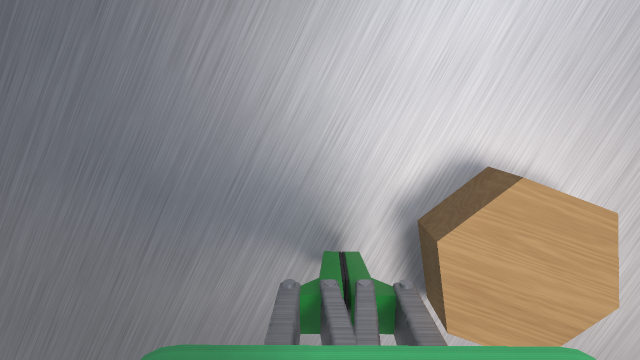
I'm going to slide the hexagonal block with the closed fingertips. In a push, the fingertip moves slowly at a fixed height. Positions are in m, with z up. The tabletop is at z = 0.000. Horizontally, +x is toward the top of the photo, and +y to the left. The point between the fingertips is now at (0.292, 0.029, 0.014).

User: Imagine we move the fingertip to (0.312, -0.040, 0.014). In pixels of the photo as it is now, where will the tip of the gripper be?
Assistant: (488, 227)

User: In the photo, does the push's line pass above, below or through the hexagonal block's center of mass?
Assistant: Above it

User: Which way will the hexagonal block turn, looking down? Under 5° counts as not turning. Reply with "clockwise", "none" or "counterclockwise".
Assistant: clockwise

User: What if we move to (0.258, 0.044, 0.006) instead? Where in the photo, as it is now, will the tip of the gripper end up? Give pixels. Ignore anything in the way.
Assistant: (310, 322)

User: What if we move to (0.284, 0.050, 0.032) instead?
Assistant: (294, 303)
